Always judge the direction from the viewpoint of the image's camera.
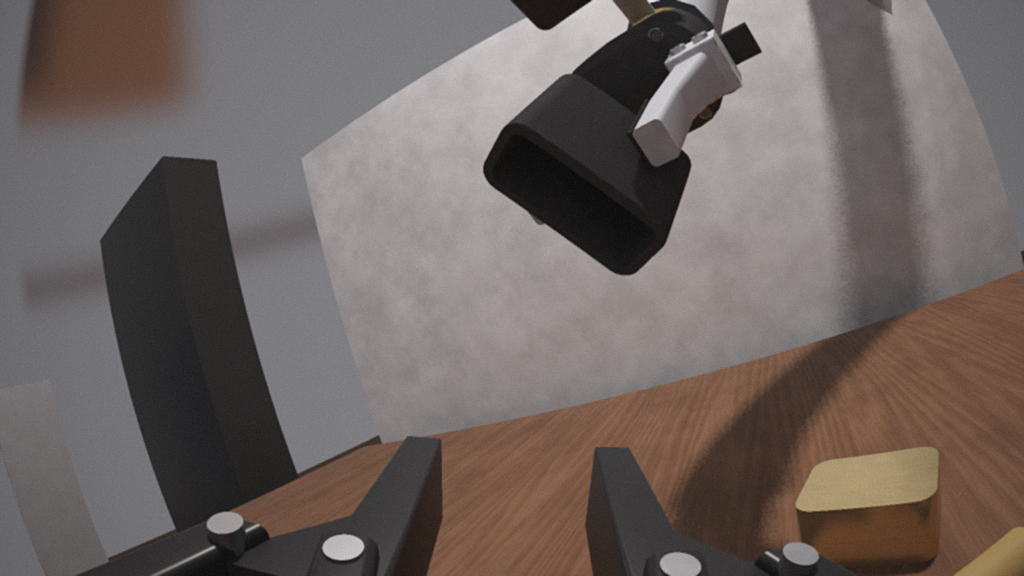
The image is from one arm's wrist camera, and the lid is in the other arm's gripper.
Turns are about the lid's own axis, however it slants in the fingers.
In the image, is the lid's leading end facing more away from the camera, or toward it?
Toward

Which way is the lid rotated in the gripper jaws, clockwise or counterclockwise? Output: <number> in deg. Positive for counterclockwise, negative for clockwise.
22

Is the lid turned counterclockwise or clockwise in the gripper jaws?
Counterclockwise
